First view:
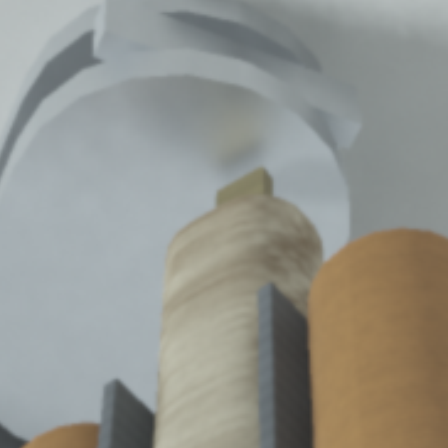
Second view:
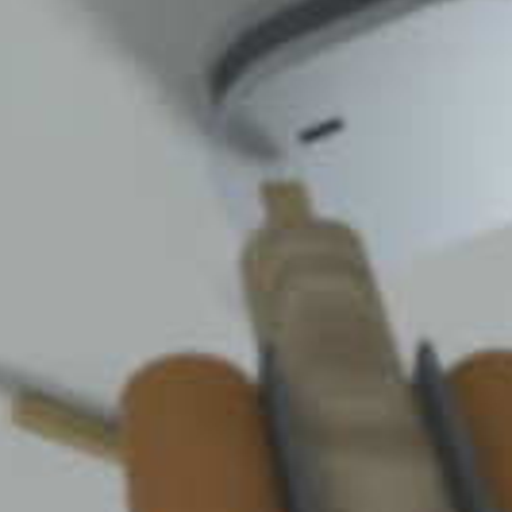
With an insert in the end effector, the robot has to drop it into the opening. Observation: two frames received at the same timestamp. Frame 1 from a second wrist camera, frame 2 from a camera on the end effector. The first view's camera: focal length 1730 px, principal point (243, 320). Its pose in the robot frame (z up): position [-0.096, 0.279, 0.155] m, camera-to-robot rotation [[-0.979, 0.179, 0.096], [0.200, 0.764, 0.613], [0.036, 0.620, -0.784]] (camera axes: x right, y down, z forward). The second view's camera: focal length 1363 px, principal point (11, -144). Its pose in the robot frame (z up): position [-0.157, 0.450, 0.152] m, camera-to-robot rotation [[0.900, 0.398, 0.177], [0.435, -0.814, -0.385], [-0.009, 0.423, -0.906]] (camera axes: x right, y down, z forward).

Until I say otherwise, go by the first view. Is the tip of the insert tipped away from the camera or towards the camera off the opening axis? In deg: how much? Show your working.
If it were straight, the insert would be seen about 34° from end-on
It's seen about 33° from end-on
Its back end leans 34 - 33 = 1° towards the camera, so its tip points away from the camera
Final answer: 1 deg away
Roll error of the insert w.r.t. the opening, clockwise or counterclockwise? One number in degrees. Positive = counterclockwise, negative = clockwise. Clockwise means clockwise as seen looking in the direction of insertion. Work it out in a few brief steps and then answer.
Across its tip, its midline runs from (221, 196) to (267, 170)
Matched to the opening, that would run from (233, 205) to (255, 161)
So it's rolled about 33° clockwise
Final answer: -33
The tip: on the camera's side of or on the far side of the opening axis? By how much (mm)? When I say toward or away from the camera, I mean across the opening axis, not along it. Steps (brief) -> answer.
The first view: tip at (244, 183), opening at (245, 238)
The second view: tip at (281, 185), opening at (321, 130)
Let g be the gap along the axis, d the offset away from the first view's camera, and s the offset to the right in the first view
s ≈ 0.2 mm
In the first view it looks -5.2 mm out along the axis: 0.58 g + 0.81 d = -5.2
In the second view it looks 4.8 mm out along the axis: 0.62 g - 0.46 d - 0.64 s = 4.8
Solving: g = 2.1 mm, d = -7.9 mm
Final answer: 7.9 mm to the camera's side
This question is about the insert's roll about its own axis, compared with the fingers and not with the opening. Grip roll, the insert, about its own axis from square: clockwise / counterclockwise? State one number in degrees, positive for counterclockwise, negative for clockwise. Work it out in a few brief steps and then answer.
Across its tip, its midline runs from (221, 196) to (267, 170)
Square in the fingers, that would run from (222, 198) to (266, 169)
So it's rolled about 4° clockwise
Final answer: -4
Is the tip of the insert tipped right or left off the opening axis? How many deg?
2 deg right
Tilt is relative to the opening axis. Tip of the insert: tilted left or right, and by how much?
Right by 2°
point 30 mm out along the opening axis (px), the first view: (258, 445)
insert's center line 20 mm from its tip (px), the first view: (244, 311)
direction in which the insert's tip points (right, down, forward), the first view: [0.00, -0.60, 0.80]
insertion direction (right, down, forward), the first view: [-0.04, -0.62, 0.78]
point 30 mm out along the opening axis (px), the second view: (380, 313)
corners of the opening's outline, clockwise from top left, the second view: (296, 134), (340, 115), (346, 127), (303, 145)
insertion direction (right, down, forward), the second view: [0.01, -0.42, 0.91]
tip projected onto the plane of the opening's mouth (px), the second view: (278, 174)
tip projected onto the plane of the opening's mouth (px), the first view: (243, 171)
